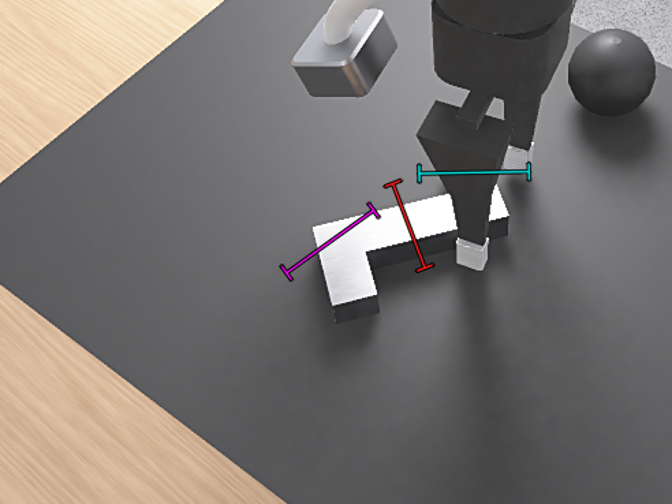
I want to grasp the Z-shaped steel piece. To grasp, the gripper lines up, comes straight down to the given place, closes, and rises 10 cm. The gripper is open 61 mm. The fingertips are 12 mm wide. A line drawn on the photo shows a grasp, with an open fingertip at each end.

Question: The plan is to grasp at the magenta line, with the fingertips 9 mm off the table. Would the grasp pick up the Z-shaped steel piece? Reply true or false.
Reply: false
